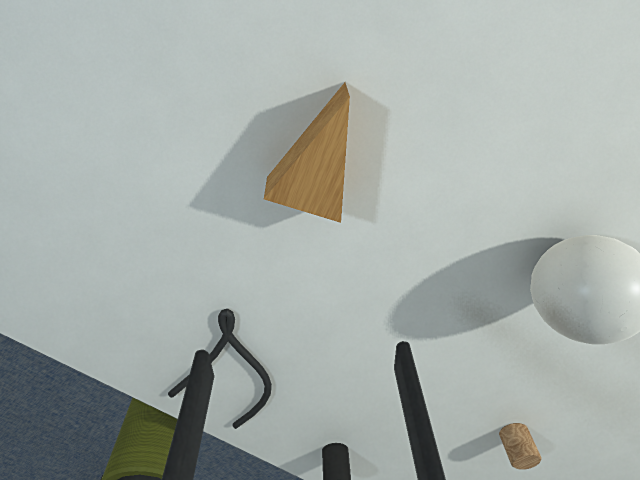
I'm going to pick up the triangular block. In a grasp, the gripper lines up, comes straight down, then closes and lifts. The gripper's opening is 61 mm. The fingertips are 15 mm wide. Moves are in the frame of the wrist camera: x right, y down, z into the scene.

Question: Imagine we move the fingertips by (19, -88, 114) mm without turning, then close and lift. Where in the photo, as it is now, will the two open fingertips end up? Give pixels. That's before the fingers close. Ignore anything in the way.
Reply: (292, 160) and (393, 157)

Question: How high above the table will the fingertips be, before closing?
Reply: 10 mm

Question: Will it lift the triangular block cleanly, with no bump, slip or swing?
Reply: No.

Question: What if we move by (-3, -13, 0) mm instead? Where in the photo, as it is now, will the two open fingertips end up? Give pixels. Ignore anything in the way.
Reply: (202, 322) and (384, 314)

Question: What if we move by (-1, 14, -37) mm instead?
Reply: (169, 461) and (414, 450)

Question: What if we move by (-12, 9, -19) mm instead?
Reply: (156, 409) and (366, 400)

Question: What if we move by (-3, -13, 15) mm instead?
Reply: (214, 316) and (378, 309)
